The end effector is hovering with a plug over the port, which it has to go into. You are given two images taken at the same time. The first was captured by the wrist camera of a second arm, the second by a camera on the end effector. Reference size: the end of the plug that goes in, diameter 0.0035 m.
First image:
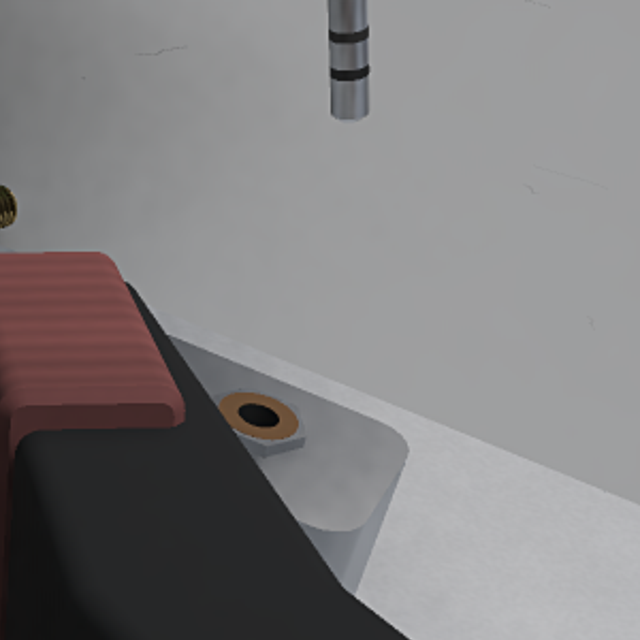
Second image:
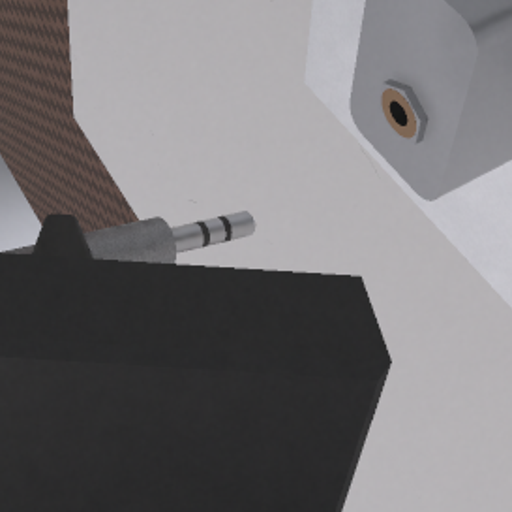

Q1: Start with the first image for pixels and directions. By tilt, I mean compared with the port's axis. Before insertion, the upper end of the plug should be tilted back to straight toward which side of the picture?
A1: Right
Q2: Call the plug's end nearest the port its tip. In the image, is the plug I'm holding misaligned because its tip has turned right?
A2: Yes
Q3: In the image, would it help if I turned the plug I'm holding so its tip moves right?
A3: No
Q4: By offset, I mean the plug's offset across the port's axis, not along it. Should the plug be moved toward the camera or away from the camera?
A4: toward the camera
